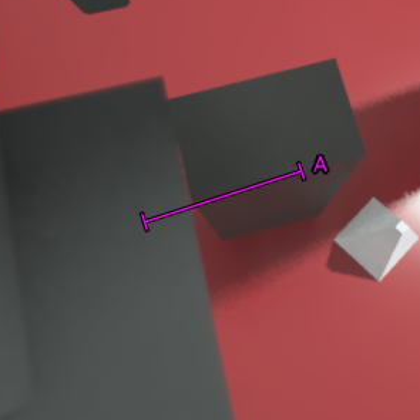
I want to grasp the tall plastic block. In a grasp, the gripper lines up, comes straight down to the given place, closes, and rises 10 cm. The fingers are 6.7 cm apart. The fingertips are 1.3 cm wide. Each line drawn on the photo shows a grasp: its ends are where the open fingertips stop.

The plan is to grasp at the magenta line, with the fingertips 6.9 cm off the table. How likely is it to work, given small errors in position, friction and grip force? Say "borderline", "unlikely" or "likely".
unlikely
